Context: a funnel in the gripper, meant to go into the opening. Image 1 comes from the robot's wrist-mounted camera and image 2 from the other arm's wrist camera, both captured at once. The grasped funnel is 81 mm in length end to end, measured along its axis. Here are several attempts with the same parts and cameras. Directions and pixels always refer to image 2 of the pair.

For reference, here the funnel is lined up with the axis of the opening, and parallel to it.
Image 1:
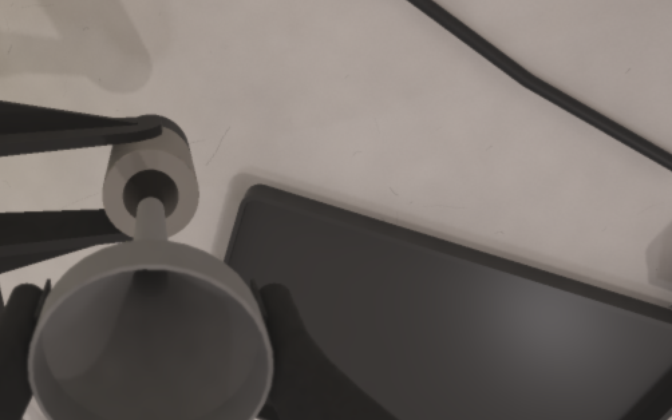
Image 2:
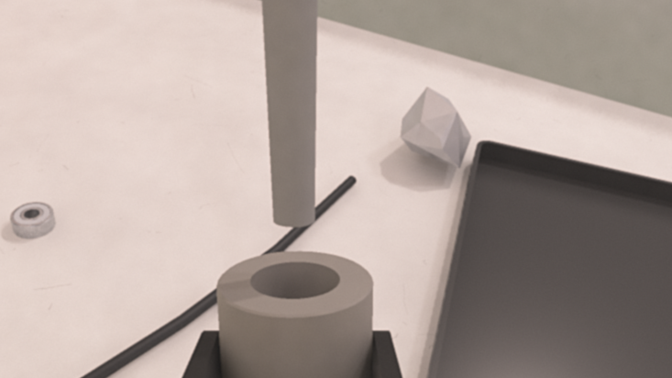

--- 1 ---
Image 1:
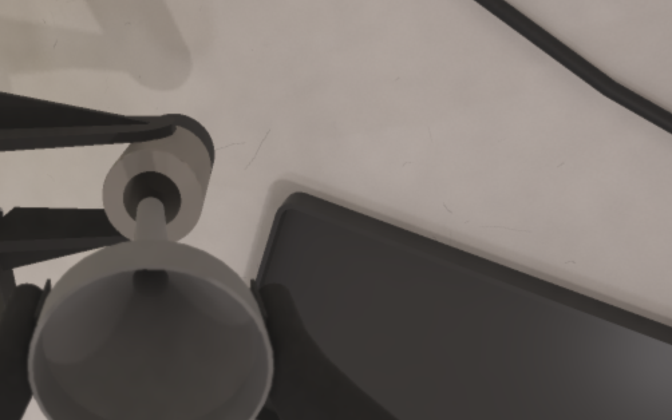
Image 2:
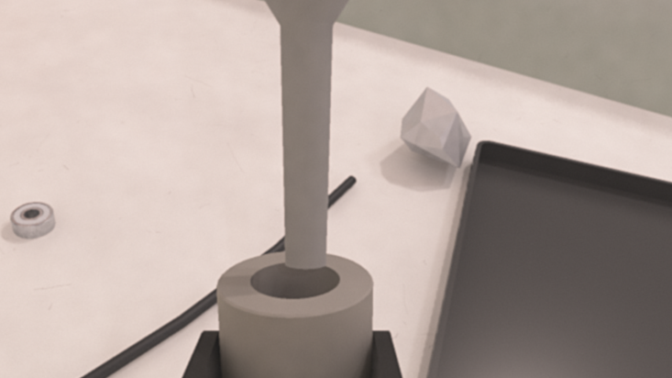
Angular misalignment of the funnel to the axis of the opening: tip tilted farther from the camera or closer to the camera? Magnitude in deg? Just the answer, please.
Closer, 9.4 degrees

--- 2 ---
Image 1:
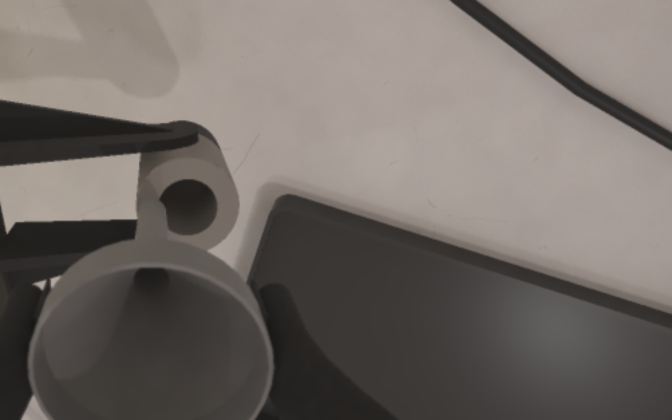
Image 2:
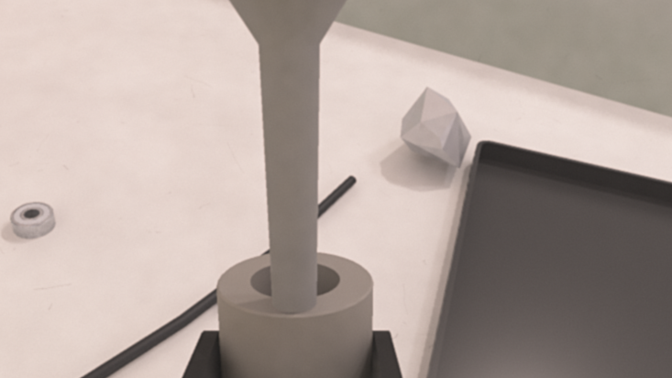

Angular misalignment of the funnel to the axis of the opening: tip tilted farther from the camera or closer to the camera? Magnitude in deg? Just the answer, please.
0.0 degrees
